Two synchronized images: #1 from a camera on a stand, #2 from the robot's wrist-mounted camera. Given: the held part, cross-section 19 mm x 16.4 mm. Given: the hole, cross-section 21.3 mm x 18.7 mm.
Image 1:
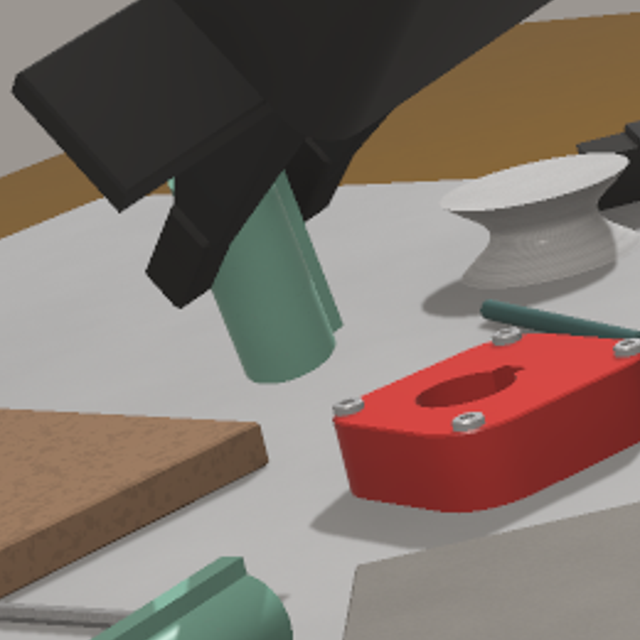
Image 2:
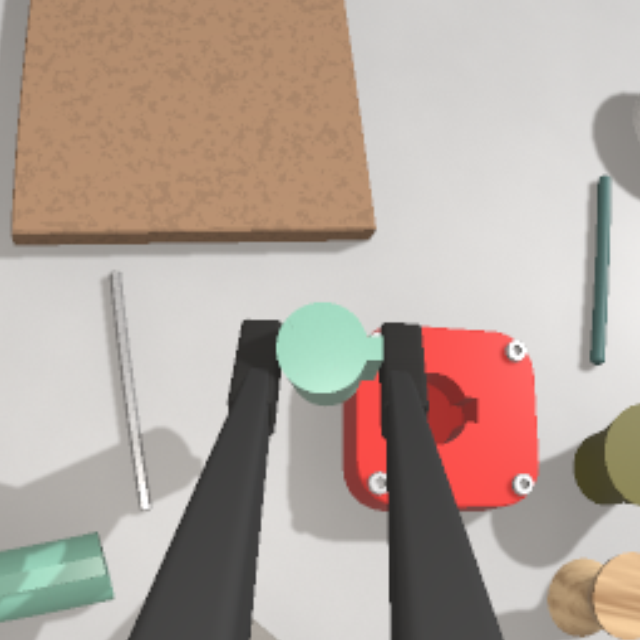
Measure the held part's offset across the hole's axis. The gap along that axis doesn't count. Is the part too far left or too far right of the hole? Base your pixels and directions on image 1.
left

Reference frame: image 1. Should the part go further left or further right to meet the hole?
right

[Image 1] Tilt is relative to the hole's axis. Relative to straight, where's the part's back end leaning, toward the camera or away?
It's leaning toward the camera.

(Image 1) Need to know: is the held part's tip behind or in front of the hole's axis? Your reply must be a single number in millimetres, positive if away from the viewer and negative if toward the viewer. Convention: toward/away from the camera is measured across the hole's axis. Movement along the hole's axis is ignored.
-14

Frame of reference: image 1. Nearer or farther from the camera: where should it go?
farther

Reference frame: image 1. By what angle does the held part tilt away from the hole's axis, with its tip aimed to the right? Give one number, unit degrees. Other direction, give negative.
6

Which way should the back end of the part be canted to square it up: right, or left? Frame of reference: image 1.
It should be canted right.

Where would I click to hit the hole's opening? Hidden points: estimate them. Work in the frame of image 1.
[465, 389]

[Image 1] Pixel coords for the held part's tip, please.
[290, 356]

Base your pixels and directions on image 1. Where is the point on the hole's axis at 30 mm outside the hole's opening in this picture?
[426, 229]

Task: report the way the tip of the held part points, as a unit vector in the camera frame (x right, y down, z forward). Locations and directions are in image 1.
[0.26, 0.86, 0.44]

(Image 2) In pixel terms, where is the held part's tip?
[326, 369]

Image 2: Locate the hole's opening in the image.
[433, 408]

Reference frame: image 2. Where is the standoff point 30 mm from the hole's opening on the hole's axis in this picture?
[479, 380]

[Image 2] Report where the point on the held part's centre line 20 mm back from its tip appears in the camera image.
[324, 359]

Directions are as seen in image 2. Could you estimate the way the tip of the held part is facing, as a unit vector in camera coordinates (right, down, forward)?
[-0.01, 0.26, 0.97]

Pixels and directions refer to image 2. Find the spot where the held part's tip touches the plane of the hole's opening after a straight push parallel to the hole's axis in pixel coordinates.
[311, 386]

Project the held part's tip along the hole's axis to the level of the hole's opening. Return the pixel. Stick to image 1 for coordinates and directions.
[314, 449]

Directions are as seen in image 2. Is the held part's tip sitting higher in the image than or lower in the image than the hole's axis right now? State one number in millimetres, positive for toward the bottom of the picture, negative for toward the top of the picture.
-4

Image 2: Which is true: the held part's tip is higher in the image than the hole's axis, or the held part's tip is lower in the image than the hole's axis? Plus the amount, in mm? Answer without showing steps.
4 mm higher

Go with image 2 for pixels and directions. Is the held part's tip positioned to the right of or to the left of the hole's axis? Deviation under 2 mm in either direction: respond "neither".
left

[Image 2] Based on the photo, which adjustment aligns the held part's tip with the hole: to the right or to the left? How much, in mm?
31 mm right
